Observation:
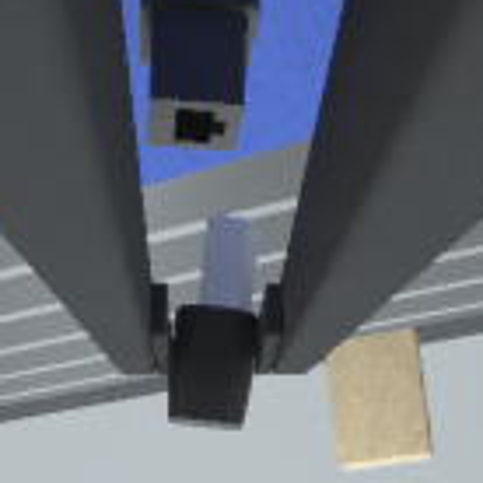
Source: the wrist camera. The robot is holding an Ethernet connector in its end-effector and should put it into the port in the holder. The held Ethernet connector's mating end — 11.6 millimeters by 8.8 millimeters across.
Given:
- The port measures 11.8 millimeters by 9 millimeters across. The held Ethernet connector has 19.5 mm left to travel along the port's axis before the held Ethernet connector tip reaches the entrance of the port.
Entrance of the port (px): (193, 126)
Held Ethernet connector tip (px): (226, 226)
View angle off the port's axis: 63 degrees
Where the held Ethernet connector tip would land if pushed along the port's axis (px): (230, 115)
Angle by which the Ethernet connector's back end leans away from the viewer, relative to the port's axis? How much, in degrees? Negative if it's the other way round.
4
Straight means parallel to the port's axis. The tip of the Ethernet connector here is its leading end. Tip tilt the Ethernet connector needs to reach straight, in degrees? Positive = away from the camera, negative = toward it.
+4°
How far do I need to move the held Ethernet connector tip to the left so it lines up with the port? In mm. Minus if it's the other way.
6.3
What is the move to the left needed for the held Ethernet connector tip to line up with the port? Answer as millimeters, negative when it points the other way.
6.3
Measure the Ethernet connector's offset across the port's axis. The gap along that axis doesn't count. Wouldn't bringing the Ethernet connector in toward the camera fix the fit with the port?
No
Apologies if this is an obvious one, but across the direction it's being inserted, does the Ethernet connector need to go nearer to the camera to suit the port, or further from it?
further
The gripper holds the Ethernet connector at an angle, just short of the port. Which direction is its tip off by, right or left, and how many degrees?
Right, 4 degrees
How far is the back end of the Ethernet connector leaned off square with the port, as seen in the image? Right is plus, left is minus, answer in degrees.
-4°
